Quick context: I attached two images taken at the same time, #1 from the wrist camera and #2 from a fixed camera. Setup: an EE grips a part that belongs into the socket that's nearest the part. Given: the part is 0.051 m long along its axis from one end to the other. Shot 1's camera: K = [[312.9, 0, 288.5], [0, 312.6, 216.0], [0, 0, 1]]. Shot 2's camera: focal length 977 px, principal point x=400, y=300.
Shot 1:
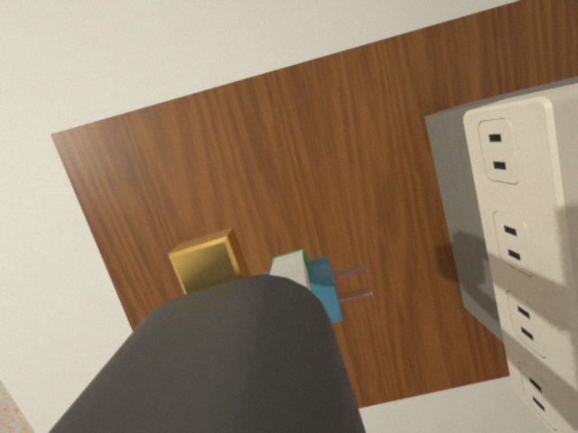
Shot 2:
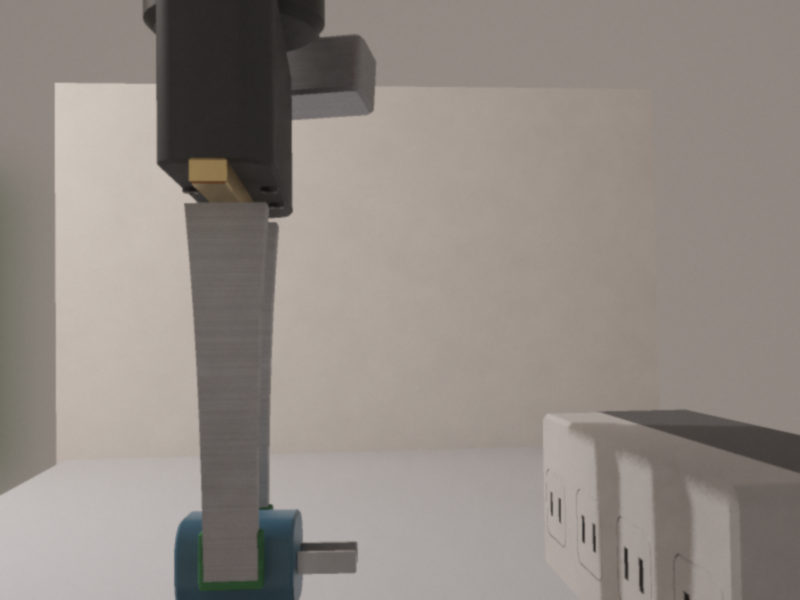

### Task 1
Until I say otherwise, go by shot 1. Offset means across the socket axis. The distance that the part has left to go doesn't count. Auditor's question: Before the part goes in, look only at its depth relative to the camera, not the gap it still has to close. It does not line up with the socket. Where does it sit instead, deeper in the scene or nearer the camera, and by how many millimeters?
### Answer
Deeper in the scene, 4.4 mm
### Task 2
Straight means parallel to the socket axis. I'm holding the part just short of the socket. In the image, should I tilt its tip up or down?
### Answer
Up
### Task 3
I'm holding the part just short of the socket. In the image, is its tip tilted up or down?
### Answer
Down
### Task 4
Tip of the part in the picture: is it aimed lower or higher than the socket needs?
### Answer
lower
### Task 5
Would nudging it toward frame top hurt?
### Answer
Yes
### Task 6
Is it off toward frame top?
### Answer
Yes
